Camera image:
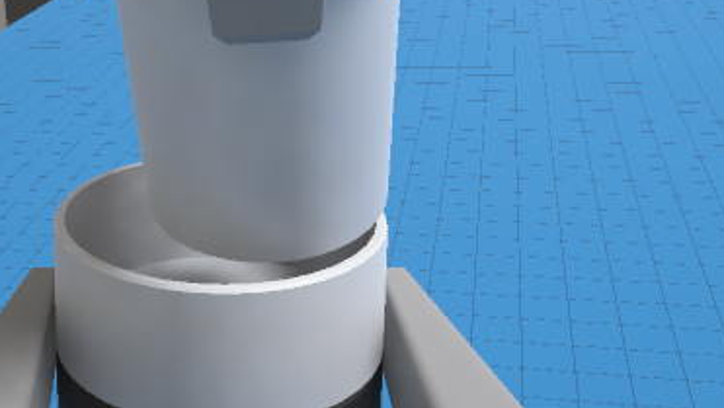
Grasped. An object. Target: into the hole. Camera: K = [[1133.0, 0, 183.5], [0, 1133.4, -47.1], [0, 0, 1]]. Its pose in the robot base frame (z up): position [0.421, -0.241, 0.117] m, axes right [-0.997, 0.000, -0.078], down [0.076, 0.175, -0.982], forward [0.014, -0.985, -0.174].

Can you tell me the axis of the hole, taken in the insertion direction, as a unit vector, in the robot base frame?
[0.08, 0.00, -1.00]
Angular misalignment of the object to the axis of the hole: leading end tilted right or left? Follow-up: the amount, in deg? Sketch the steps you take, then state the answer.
Leading end at (266, 188)
10 mm back along its center line: (263, 115)
If it were straight, that would be at (267, 108)
The difference has a component of 5.0 px left
At about 8.54 px/mm, that's 5.0 / 8.54 = 0.6 mm
Its tail end leans asin(0.6 / 10) = 3° that way, so its leading end points right
=> 3 deg right
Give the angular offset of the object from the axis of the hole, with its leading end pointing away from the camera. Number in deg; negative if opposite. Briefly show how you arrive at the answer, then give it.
If it were straight, the object would be seen about 68° from end-on
It's seen about 57° from end-on
Its tail end leans 68 - 57 = 11° closer to the camera, so its leading end points farther from the camera
=> 11
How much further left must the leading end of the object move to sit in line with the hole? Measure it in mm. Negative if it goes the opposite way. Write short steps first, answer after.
Leading end at (266, 188), hole at (219, 212)
Gap along the axis ≈ 3.1 mm
Pushed straight in, it lands at (266, 213)
Its miss has a component of 46.9 px right
Scale that way ≈ 8.32 px/mm
Offset = 46.9 / 8.32 = 5.6 mm
=> 5.6
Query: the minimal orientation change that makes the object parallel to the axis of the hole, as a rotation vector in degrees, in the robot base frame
[11, -4, 1]
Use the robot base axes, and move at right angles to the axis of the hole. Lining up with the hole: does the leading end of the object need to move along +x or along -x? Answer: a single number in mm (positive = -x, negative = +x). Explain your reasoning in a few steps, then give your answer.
Move right ≈ -5.6 mm, along [-1.00, 0.05, -0.08]
Move farther from the camera ≈ -0.1 mm, along [-0.05, -1.00, 0.00]
x: -5.6 × -1.0 + -0.1 × -0.05 = 5.6 mm
=> -5.6
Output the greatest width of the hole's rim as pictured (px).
312
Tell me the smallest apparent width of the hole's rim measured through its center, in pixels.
127
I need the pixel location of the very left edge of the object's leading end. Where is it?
(148, 192)
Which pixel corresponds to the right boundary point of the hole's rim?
(375, 215)
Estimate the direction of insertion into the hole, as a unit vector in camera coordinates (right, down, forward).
[0.00, 0.98, 0.18]
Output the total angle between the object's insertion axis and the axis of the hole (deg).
12
